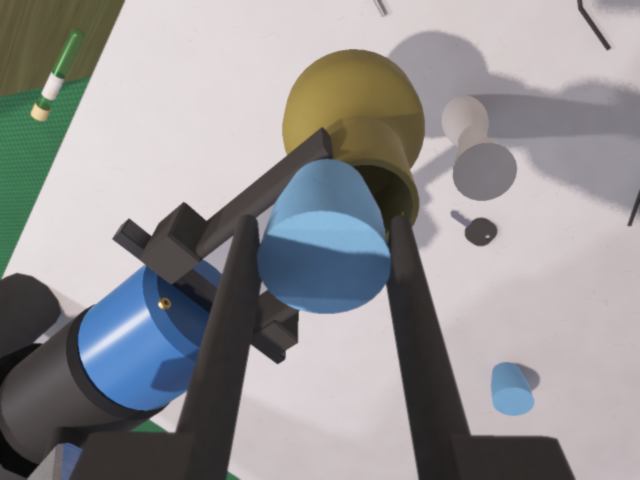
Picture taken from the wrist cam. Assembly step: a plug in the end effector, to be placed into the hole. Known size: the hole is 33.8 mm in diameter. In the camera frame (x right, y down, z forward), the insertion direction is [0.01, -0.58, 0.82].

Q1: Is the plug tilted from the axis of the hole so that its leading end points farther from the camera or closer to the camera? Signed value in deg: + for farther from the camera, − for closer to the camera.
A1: -1
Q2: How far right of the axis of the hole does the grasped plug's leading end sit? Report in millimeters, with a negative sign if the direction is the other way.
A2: -11
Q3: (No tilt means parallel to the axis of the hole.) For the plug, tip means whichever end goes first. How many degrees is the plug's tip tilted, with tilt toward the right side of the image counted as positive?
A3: 2°
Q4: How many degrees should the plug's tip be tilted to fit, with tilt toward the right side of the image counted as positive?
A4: -2°
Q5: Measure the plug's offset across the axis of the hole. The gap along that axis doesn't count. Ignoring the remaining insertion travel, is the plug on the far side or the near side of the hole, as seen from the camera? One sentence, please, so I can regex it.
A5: It is on the near side.
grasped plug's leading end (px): (327, 194)
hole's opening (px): (363, 209)
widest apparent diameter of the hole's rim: 99 px
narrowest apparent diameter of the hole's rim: 84 px
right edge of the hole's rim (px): (412, 206)
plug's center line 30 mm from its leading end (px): (324, 250)
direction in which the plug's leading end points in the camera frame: [0.05, -0.60, 0.80]
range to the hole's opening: 15.3 cm
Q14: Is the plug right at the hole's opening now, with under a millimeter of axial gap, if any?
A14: yes
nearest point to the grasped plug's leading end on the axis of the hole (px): (363, 211)
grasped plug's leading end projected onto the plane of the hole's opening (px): (327, 193)
